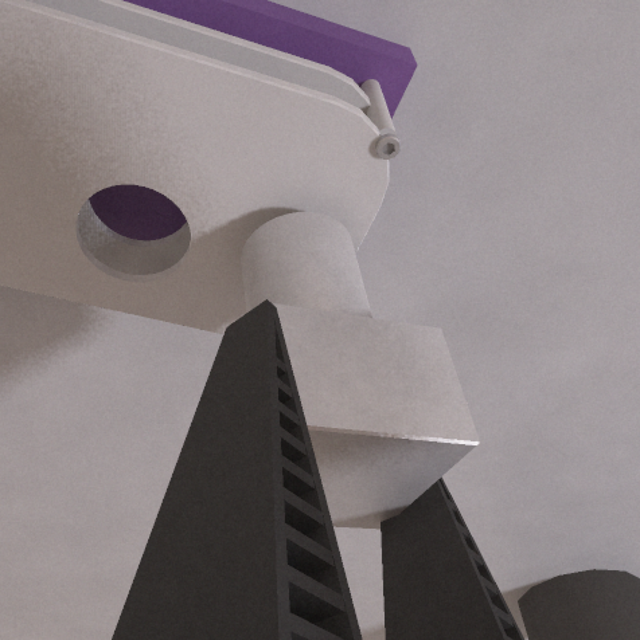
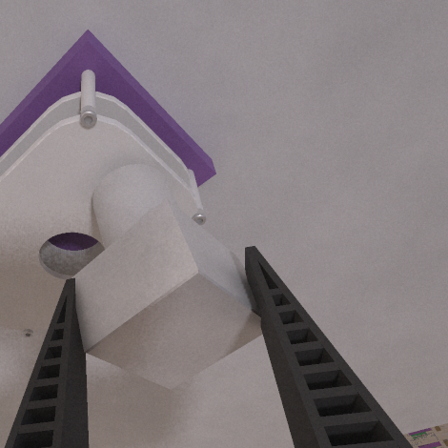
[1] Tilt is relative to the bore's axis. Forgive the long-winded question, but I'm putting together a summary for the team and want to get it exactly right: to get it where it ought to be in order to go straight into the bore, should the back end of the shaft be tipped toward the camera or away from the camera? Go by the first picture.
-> Toward
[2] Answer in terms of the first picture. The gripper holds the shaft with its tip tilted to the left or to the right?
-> The tip is tilted to the left.
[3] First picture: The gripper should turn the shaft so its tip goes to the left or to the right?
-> So the tip goes to the right.
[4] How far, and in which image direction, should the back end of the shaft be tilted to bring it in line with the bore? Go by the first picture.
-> 5° to the left
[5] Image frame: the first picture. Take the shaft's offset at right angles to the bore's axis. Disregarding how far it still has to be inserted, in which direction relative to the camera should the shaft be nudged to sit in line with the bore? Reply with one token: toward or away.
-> toward
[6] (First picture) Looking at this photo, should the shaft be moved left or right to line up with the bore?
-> It should be moved left.
